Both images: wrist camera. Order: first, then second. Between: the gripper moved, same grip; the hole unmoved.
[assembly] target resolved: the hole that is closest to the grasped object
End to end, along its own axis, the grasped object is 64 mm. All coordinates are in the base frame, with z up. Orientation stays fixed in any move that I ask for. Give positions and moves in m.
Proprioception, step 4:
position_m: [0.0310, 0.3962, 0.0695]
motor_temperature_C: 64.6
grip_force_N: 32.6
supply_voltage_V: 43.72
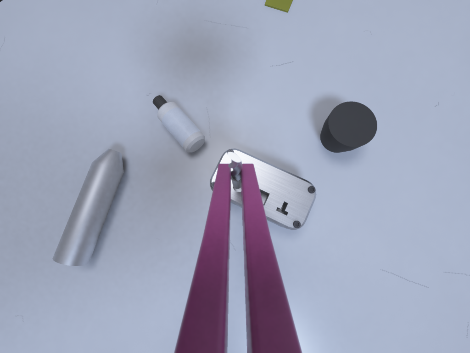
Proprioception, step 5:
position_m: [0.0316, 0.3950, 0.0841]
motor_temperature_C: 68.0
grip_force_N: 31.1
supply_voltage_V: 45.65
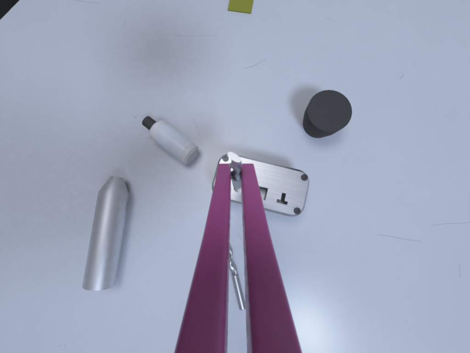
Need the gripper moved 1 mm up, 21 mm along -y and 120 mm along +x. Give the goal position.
[0.1516, 0.3740, 0.0851]

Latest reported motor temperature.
68.0 C

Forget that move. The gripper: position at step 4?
[0.0310, 0.3962, 0.0695]
